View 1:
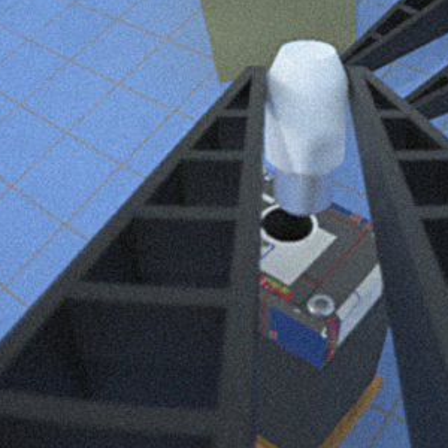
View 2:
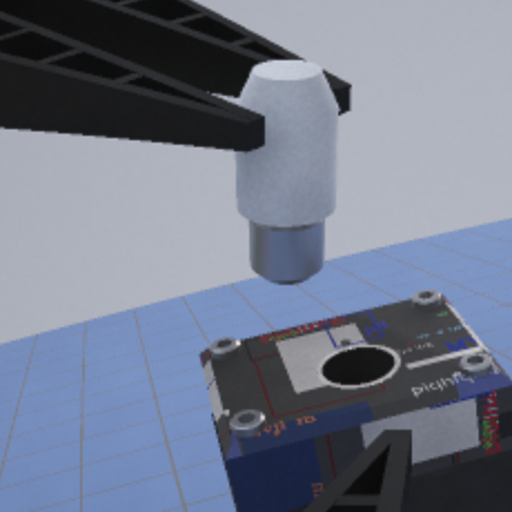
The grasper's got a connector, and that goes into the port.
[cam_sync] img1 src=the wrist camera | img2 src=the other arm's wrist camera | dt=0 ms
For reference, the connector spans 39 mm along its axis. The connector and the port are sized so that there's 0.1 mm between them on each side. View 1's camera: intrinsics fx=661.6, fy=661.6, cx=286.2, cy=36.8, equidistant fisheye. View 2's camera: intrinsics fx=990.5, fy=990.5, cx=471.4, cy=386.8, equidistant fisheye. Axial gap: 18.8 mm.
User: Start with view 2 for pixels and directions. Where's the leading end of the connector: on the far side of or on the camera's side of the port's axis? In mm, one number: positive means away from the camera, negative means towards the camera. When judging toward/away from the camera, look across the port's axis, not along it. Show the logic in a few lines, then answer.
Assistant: View 2: tip at (287, 272), port at (358, 365)
View 1: tip at (303, 204), port at (287, 224)
Let g be the gap along the axis, d the offset away from view 2's camera, and s the offset to the right in view 2
s ≈ -10.3 mm
In view 2 it looks 19.4 mm out along the axis: 0.87 g + 0.5 d + 0.02 s = 19.4
In view 1 it looks 5.0 mm out along the axis: 0.71 g - 0.53 d + 0.47 s = 5.0
Solving: g = 18.8 mm, d = 6.6 mm
Answer: 6.6

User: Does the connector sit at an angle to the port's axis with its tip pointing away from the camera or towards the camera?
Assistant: Away

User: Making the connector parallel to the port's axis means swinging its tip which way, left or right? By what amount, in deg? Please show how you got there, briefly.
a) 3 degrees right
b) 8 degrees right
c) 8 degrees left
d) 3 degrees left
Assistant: Tip at (287, 272)
30 mm back along its center line: (286, 121)
If it were straight, that would be at (261, 118)
The difference has a component of 24.6 px right
At about 5.74 px/mm, that's 24.6 / 5.74 = 4.3 mm
Its tail end leans asin(4.3 / 30) = 8° that way, so its tip points left
Answer: b
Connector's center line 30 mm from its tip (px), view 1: (306, 90)
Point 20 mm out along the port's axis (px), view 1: (291, 168)
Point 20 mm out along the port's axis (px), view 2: (343, 271)
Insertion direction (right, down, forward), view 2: [0.08, 0.85, 0.53]
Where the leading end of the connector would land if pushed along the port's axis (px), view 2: (303, 358)
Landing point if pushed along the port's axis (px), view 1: (298, 256)
